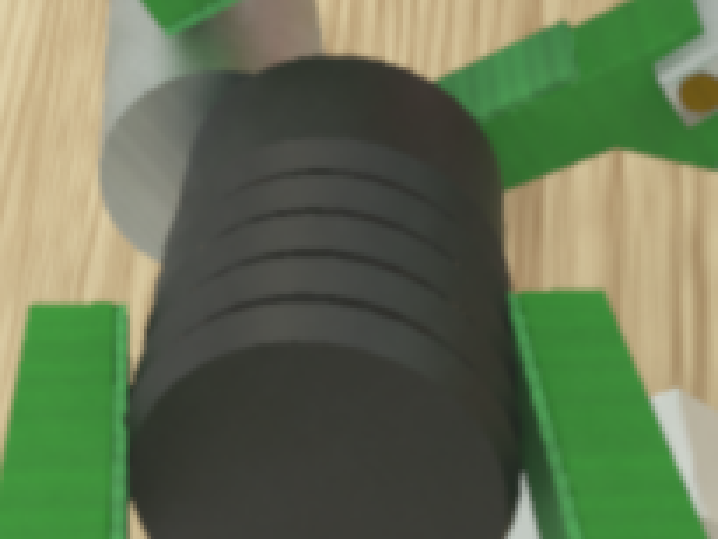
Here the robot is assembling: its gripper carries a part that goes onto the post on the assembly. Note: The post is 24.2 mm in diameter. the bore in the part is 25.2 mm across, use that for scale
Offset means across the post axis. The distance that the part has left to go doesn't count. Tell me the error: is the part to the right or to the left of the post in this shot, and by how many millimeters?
To the right, 11.9 millimeters

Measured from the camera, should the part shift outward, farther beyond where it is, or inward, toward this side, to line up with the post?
Inward

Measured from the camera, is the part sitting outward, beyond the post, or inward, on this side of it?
Outward

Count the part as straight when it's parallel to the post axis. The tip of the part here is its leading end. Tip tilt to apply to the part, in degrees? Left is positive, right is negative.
+8°
